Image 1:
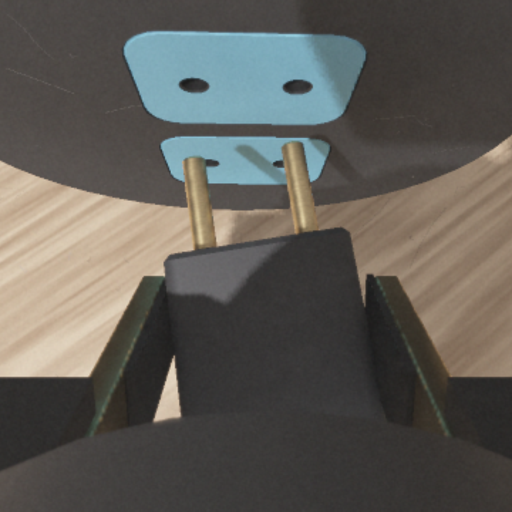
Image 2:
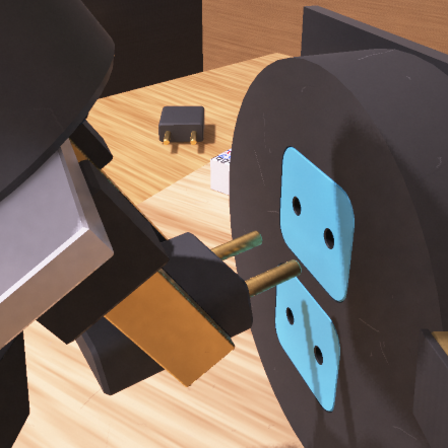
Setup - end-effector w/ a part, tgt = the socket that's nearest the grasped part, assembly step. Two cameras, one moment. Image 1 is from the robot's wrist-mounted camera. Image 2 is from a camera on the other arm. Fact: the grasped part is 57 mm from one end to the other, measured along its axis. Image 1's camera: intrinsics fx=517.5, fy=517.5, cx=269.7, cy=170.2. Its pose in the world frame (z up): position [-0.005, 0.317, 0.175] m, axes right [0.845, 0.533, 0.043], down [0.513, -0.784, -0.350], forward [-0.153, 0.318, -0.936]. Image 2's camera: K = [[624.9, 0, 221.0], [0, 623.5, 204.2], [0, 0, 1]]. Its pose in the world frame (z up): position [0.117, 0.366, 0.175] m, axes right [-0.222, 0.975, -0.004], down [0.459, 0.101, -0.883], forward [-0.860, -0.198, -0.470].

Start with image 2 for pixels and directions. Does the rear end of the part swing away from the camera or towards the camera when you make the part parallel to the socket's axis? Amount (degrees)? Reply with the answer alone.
Away, 3°
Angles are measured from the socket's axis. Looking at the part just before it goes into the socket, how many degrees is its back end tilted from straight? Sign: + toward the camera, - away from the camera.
+3°
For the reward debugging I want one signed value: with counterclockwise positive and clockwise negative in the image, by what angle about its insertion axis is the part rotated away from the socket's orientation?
3°
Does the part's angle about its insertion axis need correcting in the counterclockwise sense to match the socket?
No.
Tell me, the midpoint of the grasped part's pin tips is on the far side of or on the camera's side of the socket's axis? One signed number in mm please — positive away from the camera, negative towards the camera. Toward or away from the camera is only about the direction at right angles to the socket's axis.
4.7
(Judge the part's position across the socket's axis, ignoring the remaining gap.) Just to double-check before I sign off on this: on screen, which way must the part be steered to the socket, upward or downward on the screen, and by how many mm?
Upward, 6.1 mm
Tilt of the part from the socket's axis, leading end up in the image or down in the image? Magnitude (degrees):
Up, 11°
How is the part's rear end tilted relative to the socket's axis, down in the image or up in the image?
Down
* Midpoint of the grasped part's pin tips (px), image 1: [242, 150]
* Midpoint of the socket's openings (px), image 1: [246, 86]
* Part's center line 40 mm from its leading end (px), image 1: [276, 369]
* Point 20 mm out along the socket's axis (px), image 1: [244, 189]
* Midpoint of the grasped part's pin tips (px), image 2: [277, 251]
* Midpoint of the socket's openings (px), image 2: [312, 221]
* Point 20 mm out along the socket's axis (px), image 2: [243, 234]
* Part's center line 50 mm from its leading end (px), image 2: [105, 326]
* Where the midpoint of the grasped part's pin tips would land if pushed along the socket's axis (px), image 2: [309, 244]
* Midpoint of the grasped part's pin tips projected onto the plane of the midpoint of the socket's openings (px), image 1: [243, 105]
